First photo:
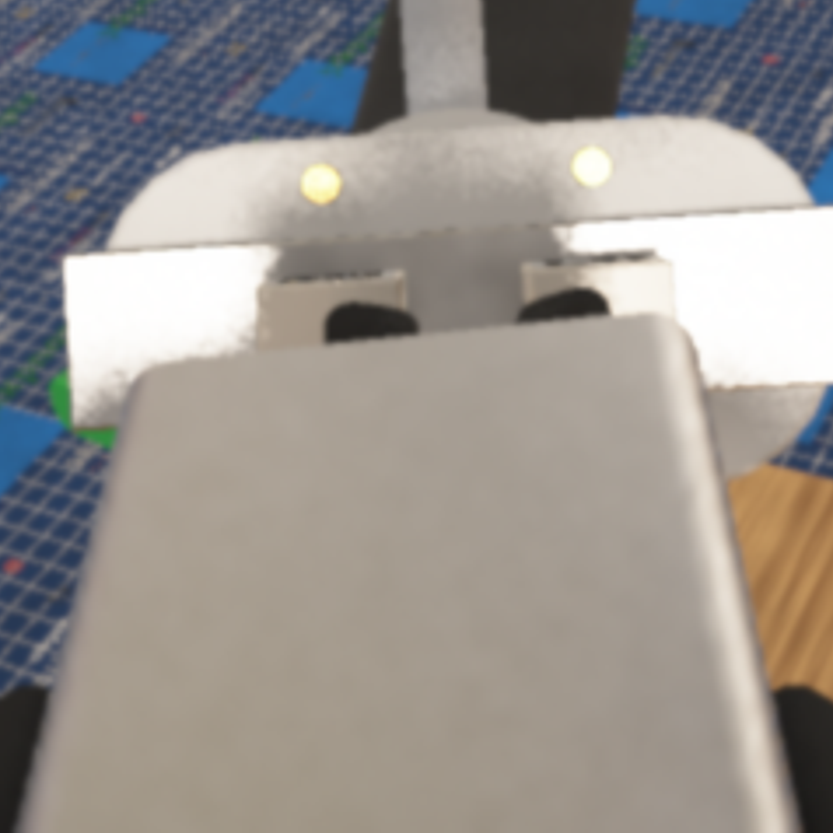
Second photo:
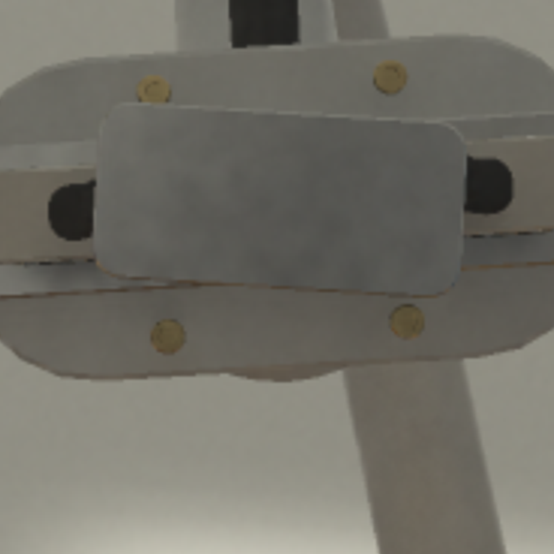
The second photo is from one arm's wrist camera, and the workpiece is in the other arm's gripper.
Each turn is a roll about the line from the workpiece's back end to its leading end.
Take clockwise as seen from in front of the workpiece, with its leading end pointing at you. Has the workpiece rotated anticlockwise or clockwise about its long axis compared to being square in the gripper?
Clockwise
